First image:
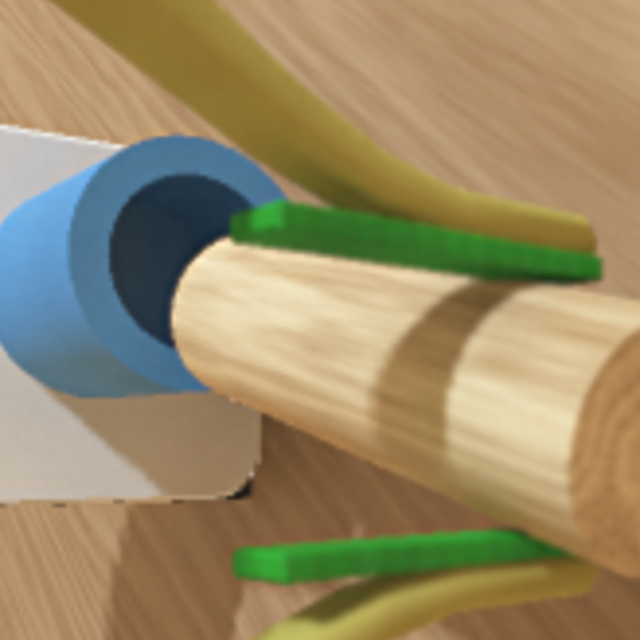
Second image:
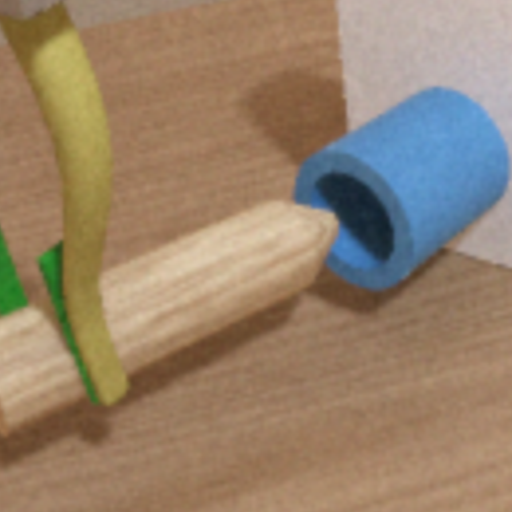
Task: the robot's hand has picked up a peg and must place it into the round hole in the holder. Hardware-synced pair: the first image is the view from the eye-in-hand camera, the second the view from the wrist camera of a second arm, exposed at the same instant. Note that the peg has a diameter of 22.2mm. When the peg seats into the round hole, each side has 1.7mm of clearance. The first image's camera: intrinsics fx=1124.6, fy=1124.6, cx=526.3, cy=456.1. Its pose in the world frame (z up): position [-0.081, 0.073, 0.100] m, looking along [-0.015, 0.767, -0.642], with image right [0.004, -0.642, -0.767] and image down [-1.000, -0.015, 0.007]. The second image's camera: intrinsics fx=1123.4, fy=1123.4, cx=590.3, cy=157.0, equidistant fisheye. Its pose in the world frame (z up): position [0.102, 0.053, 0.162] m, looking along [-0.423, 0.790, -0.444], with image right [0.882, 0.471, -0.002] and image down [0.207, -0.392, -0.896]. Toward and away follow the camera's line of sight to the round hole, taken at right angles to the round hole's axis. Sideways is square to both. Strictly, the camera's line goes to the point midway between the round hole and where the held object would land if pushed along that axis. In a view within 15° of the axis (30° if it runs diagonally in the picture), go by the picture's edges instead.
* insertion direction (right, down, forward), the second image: [0.47, -0.39, 0.79]
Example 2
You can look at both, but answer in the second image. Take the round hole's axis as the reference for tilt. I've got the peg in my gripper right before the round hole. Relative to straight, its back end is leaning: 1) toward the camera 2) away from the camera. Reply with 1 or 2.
2
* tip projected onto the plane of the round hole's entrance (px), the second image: [333, 222]
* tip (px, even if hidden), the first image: [212, 305]
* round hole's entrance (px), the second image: [351, 221]
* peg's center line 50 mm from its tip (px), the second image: [155, 305]
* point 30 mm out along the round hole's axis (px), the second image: [267, 280]
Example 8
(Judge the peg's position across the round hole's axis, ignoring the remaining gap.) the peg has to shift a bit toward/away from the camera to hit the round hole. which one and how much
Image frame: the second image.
toward, 5.7 mm
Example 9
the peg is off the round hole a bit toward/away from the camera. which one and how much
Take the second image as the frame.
away, 5.7 mm
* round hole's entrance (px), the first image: [198, 264]
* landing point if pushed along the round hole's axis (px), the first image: [210, 306]
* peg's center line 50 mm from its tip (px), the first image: [395, 361]
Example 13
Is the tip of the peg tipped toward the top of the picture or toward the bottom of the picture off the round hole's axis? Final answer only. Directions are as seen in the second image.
down
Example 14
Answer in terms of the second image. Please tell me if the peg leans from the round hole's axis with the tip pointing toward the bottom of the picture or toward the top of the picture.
down
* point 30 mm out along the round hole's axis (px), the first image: [300, 236]
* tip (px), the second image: [331, 223]
